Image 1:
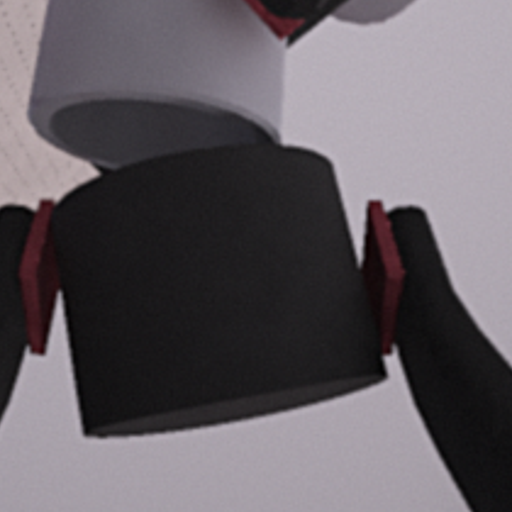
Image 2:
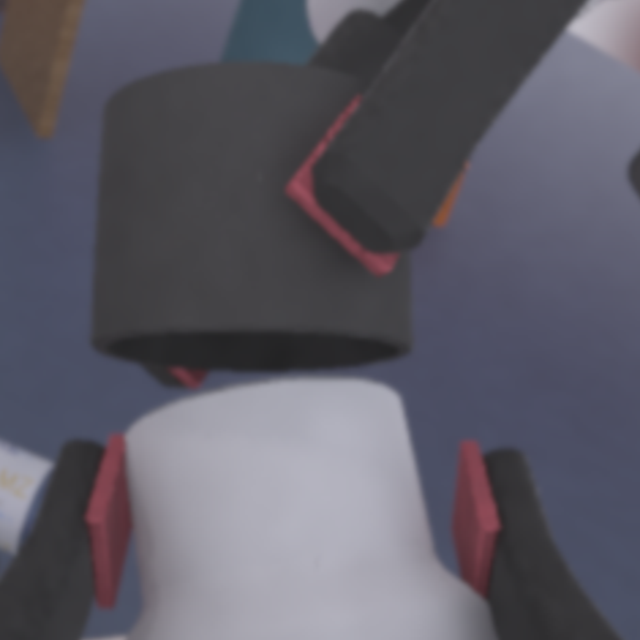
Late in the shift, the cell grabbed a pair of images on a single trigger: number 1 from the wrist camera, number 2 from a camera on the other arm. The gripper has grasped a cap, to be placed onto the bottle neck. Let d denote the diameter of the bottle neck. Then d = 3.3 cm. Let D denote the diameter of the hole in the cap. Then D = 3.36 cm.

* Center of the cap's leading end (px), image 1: (193, 198)
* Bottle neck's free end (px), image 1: (152, 139)
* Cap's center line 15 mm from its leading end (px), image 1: (215, 309)
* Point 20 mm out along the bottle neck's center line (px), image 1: (135, 290)
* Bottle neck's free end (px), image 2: (261, 423)
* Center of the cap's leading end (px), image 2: (252, 353)
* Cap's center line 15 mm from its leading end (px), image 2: (252, 228)
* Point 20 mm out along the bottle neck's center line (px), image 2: (237, 273)
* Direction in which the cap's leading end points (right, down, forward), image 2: [0.01, 0.93, -0.38]
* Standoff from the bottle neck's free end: 6.5 mm
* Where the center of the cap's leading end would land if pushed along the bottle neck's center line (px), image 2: (260, 406)
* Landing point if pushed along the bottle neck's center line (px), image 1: (198, 152)
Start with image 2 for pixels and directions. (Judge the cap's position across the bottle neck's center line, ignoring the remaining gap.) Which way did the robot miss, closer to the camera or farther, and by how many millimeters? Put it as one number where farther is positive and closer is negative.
-6.7 mm
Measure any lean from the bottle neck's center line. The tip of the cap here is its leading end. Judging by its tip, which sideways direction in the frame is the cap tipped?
Left
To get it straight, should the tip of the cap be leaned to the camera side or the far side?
Lean it 12° to the camera side.
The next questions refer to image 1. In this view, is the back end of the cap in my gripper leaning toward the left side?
No
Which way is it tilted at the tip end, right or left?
left
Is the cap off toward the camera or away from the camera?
away from the camera
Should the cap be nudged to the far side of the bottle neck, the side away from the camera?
No
